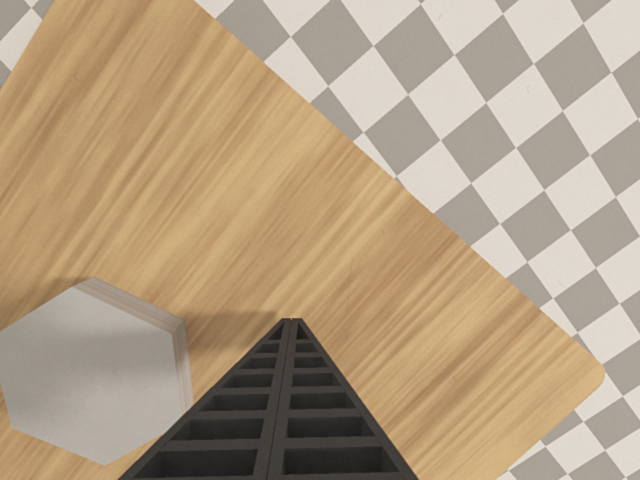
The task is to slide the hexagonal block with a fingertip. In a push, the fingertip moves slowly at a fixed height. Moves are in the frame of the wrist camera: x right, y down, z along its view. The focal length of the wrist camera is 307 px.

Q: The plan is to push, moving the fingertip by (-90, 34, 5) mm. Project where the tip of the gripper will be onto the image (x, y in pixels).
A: (99, 406)

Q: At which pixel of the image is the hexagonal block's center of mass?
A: (99, 372)

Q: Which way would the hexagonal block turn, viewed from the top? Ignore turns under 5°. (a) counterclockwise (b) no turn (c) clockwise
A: c

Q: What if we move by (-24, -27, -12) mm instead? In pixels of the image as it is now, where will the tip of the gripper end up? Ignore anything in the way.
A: (231, 278)

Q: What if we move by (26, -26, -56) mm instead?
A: (369, 303)

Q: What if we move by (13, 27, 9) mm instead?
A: (321, 386)

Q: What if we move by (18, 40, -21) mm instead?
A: (335, 457)
